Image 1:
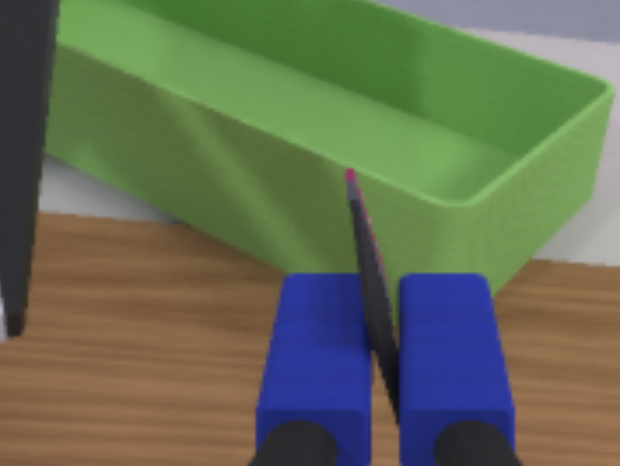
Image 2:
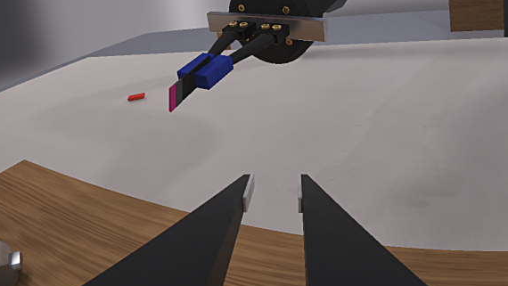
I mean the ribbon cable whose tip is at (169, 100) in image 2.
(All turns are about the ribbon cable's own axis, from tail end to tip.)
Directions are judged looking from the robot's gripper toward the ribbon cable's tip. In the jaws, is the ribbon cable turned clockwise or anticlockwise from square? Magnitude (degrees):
anticlockwise, 16 deg
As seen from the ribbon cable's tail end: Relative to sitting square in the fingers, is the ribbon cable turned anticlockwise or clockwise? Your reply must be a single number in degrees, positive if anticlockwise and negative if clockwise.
+16
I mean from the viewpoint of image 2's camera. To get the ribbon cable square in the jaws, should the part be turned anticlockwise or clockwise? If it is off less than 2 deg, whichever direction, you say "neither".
anticlockwise
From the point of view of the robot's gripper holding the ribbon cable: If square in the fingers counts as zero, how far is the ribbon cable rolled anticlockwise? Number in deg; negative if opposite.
+16
